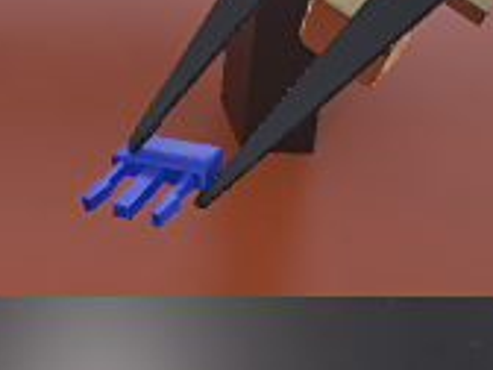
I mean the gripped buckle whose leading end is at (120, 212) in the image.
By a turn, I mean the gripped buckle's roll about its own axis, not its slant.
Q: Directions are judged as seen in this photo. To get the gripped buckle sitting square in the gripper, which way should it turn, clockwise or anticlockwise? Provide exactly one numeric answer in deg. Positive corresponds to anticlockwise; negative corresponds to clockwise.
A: -28.8
